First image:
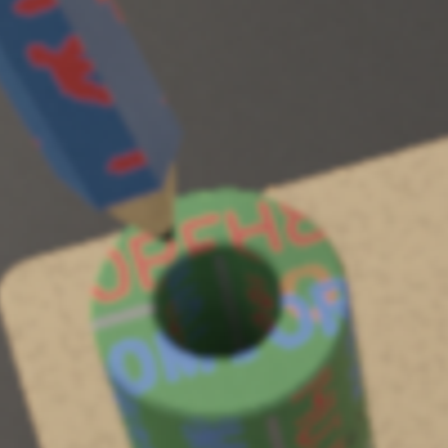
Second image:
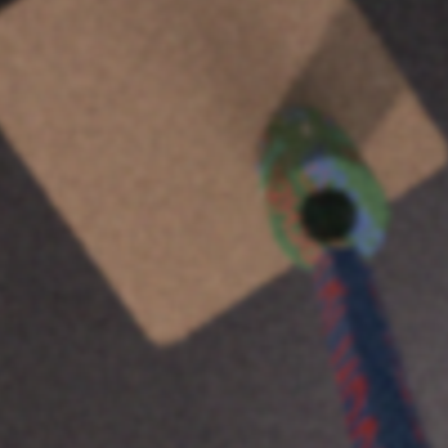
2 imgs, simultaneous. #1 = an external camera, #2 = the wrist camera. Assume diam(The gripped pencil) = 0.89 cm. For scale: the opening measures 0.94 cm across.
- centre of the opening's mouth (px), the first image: (219, 301)

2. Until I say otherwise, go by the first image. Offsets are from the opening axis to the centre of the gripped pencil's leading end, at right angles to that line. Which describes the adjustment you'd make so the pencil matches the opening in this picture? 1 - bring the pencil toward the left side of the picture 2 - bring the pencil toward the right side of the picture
2

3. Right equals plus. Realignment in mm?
2 mm

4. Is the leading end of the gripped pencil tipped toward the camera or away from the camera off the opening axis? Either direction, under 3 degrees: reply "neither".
toward

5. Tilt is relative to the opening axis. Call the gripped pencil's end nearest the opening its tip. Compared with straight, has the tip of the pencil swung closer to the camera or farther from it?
closer
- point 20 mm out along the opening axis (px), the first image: (182, 150)
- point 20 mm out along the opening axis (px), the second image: (341, 242)
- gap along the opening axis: 8 mm
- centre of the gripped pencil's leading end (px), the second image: (333, 242)
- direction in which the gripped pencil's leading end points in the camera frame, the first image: [0.18, 0.40, 0.90]
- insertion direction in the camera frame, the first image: [0.01, 0.38, 0.93]
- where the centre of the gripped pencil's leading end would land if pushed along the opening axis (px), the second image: (329, 232)
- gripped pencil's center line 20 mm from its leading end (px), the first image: (73, 73)

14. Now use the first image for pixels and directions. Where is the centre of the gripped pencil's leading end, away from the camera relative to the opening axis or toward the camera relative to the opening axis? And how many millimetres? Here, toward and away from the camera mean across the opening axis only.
away, 1 mm

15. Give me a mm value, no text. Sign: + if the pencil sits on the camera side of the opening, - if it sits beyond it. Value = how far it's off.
-1

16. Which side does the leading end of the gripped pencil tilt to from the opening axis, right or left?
right

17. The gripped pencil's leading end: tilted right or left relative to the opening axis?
right
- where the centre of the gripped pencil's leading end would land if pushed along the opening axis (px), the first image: (182, 293)
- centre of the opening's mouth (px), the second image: (329, 215)
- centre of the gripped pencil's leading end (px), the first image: (168, 239)
